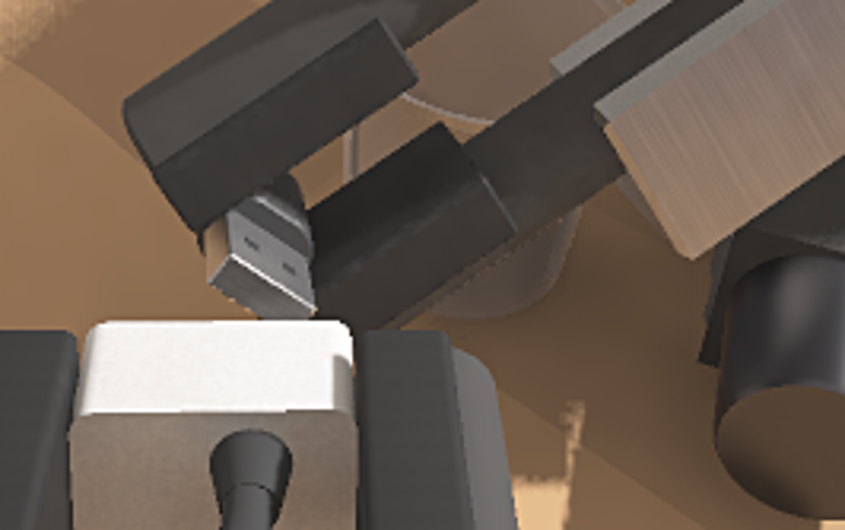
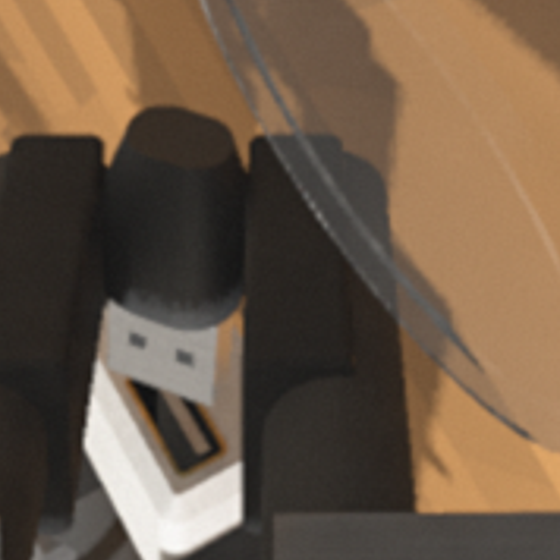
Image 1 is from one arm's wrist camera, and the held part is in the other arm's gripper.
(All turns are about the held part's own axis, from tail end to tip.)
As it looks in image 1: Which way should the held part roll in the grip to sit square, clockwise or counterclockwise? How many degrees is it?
21° clockwise
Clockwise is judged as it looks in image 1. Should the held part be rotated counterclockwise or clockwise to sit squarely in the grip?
Clockwise
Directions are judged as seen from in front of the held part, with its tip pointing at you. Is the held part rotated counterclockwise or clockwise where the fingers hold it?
Counterclockwise
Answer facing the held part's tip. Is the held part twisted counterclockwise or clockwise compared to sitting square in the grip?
Counterclockwise
